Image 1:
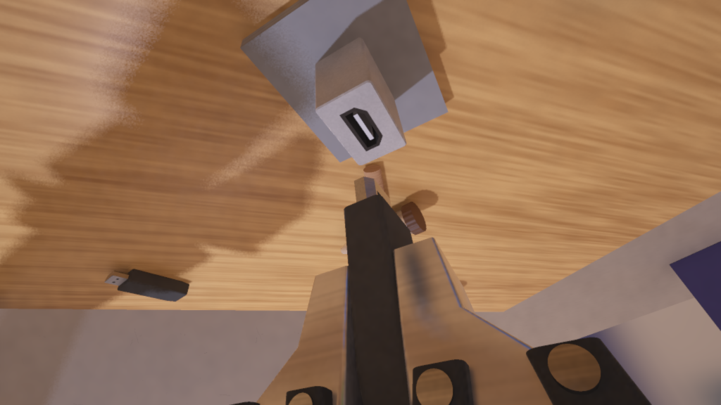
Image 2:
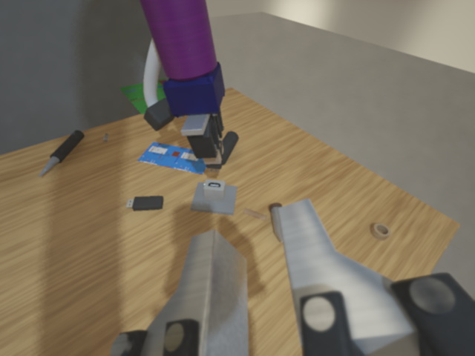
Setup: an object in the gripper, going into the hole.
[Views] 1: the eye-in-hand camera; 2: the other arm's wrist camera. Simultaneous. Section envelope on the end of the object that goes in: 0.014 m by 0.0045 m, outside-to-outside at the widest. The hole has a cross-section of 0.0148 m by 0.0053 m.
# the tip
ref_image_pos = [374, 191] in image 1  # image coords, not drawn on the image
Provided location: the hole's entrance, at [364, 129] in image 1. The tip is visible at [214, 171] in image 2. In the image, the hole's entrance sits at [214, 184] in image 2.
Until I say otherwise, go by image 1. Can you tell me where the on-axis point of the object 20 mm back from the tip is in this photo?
[385, 260]
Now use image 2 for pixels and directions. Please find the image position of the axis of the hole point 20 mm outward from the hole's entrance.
[214, 174]
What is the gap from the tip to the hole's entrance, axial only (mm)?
25.5
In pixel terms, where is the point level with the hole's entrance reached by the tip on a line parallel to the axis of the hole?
[214, 184]
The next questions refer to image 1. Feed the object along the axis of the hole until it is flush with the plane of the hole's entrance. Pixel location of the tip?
[364, 129]
